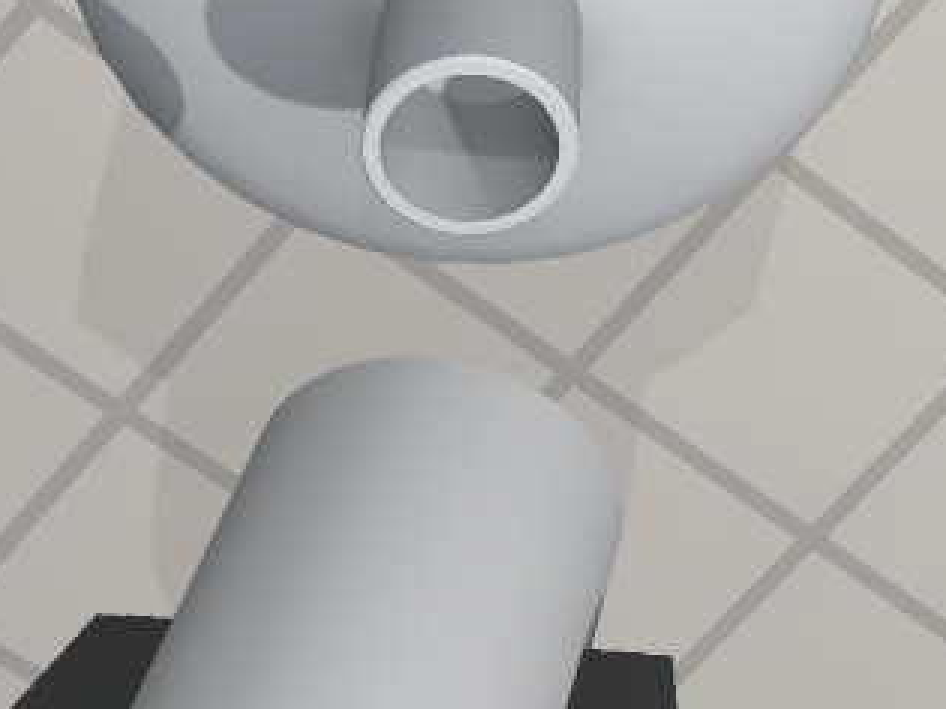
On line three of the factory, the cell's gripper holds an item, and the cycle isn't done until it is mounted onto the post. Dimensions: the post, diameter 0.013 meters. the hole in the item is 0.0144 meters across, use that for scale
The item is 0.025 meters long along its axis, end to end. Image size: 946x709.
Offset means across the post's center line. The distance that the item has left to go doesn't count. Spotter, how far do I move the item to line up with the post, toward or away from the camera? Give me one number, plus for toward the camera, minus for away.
+3.4 mm
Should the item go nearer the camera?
Yes
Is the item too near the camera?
No
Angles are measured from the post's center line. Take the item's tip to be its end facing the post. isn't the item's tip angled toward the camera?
yes
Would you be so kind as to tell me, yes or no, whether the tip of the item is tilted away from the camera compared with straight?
No
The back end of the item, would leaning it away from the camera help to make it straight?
No
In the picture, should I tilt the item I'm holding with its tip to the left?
Yes
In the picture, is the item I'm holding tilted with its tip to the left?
No
